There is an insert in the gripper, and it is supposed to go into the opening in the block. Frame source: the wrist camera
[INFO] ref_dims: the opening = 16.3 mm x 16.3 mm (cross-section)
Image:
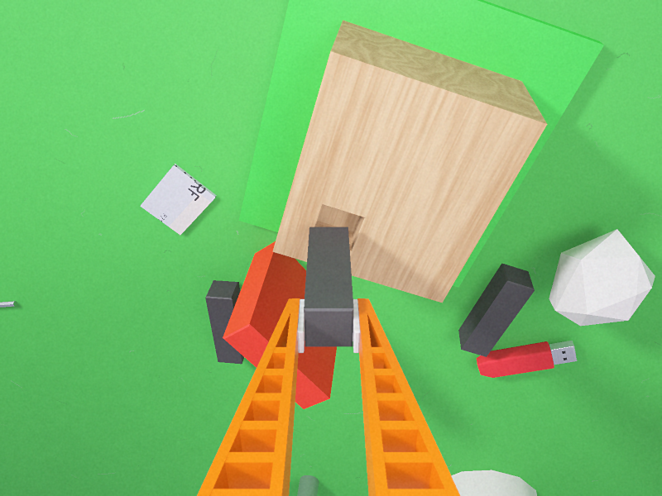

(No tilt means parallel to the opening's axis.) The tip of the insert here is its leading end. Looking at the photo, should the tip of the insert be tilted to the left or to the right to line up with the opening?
To the right.
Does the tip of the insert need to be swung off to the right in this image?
Yes.
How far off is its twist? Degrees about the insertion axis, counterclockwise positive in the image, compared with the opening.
+16.7
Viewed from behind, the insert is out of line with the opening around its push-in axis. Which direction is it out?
Counterclockwise
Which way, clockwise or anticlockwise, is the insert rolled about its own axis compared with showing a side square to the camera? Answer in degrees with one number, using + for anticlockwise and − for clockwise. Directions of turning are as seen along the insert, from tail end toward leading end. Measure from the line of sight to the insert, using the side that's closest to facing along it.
0.0
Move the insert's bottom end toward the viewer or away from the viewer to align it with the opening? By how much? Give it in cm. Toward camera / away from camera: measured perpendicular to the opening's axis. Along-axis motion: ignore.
0.39 cm toward
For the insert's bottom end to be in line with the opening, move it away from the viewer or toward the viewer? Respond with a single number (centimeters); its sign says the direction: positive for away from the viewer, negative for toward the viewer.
-0.39
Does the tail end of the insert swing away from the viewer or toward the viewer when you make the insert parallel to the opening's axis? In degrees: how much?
6.4 deg away
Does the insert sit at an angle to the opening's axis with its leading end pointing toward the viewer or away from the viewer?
away
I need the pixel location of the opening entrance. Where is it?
(337,228)
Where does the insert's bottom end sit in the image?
(328,242)
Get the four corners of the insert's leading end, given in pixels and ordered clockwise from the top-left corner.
(311,227), (346,227), (346,257), (311,257)
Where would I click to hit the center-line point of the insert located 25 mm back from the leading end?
(328,280)
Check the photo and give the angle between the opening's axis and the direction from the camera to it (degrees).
34.3
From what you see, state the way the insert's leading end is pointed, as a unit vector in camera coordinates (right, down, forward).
[0.00, -0.50, 0.87]
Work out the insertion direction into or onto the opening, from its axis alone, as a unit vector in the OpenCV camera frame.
[0.11, -0.58, 0.81]
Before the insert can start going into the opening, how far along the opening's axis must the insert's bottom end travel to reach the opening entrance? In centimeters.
0.46 cm
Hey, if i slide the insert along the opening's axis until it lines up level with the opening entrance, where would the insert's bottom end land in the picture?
(330,235)
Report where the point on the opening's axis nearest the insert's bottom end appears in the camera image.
(336,235)
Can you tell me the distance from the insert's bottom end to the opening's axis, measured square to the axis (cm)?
0.45
